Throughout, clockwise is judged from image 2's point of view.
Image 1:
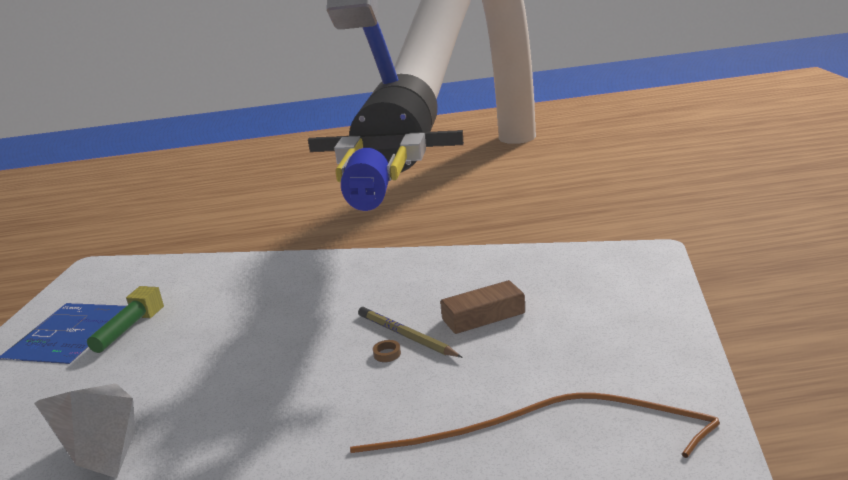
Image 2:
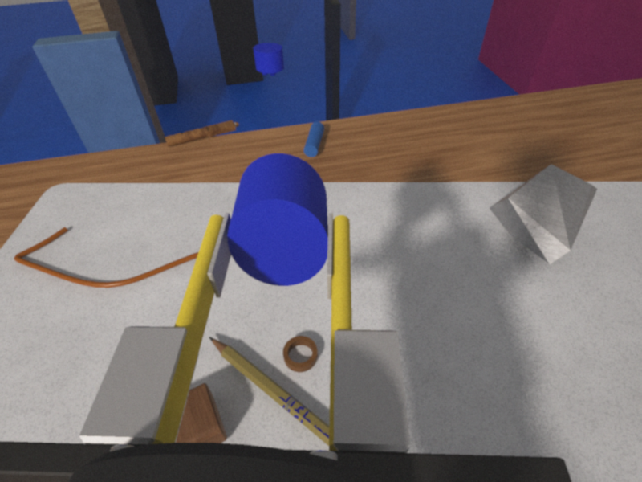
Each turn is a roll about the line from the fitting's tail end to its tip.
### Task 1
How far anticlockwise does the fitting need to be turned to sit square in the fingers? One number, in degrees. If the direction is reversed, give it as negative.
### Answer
-4
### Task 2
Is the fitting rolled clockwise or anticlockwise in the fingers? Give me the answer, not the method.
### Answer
anticlockwise
